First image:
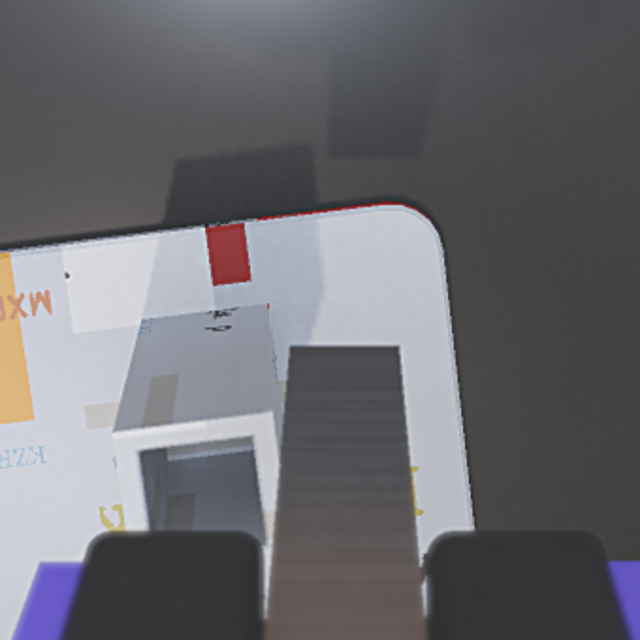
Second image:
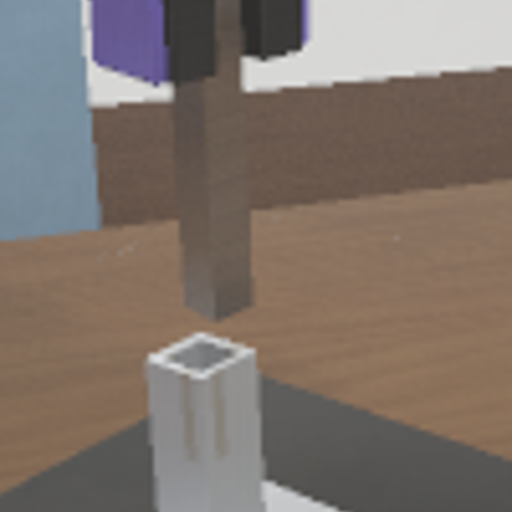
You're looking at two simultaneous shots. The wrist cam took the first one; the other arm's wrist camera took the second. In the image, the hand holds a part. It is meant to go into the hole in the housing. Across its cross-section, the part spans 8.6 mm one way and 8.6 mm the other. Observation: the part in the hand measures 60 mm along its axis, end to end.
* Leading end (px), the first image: [344, 397]
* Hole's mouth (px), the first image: [202, 499]
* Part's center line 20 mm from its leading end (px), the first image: [344, 502]
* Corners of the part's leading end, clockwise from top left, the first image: [289, 345], [399, 345], [398, 448], [290, 448]
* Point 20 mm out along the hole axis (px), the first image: [194, 595]
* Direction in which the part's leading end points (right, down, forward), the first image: [0.00, -0.22, 0.97]
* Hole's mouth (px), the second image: [201, 354]
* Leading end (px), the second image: [218, 305]
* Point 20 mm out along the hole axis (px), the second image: [193, 240]
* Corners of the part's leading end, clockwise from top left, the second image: [184, 306], [222, 290], [253, 305], [215, 322]
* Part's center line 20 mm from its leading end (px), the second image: [213, 201]
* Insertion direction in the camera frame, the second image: [0.04, 0.97, 0.24]
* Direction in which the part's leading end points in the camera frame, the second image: [0.02, 0.94, 0.33]
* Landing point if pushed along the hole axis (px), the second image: [219, 319]
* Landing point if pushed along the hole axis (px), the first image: [342, 388]

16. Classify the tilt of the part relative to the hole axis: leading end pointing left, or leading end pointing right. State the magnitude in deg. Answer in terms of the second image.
Left, 1 deg

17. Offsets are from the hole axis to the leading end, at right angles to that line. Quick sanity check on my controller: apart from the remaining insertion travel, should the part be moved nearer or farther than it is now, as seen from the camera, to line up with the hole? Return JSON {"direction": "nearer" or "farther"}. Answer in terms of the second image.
{"direction": "nearer"}

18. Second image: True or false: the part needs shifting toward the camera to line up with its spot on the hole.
True

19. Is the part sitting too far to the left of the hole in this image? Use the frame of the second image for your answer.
No

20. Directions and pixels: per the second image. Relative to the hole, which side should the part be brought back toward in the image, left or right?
Left

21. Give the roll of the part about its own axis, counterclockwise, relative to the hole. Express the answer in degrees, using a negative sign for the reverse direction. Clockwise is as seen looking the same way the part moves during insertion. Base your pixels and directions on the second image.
-7

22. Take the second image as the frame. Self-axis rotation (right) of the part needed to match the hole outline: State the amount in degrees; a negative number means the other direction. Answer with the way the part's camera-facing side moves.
7

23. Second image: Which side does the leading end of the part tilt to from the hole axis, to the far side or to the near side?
Far side

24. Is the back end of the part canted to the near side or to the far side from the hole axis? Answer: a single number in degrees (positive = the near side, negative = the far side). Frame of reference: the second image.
5
